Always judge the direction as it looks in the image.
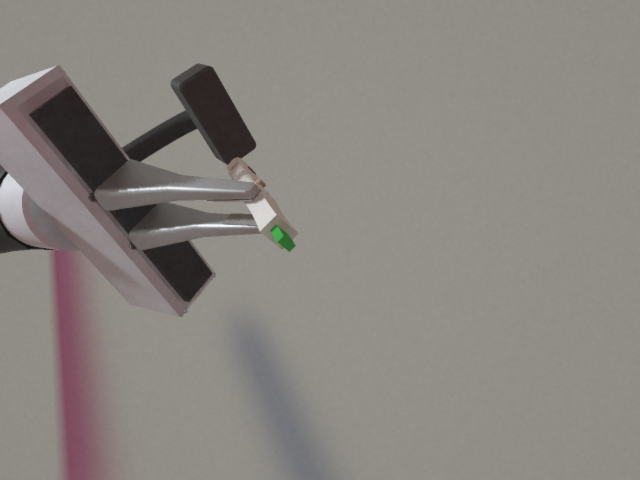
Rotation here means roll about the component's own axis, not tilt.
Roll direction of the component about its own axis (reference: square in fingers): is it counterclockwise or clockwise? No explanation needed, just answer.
counterclockwise
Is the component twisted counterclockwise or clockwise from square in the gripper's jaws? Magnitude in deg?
counterclockwise, 16°
